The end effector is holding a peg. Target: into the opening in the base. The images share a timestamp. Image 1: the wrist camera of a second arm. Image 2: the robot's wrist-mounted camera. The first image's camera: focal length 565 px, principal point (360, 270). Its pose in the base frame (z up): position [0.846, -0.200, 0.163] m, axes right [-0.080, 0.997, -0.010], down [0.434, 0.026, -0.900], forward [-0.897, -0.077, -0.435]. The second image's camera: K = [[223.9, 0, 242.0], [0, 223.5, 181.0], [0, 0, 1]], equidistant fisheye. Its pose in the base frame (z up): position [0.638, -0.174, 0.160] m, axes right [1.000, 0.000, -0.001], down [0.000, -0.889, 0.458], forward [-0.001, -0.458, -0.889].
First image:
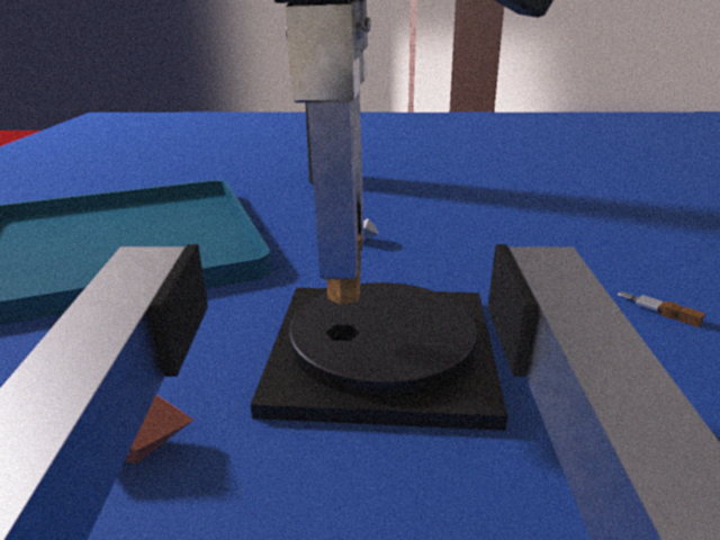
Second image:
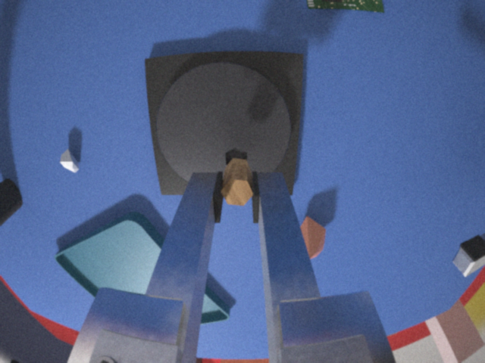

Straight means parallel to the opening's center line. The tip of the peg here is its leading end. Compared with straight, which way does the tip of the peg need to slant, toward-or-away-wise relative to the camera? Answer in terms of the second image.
Toward the camera

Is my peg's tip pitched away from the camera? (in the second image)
Yes.
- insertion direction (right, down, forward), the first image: [0.01, 0.90, 0.43]
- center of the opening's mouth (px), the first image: (342, 332)
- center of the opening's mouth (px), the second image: (236, 158)
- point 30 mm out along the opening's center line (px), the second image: (234, 180)
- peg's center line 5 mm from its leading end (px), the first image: (344, 285)

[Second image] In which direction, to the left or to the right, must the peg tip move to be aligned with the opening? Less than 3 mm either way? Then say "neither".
neither

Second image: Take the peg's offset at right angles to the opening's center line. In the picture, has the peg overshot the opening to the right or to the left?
It has overshot to the right.
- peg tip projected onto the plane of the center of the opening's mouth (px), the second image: (238, 157)
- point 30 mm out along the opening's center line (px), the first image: (341, 271)
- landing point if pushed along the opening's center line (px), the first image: (344, 334)

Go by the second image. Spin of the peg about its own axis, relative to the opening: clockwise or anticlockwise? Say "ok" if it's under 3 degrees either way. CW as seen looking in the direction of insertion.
anticlockwise

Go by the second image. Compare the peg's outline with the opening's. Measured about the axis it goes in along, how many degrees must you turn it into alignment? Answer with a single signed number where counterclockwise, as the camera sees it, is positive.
-23 degrees
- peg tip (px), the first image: (343, 296)
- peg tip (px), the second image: (238, 169)
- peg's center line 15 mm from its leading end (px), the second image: (237, 181)
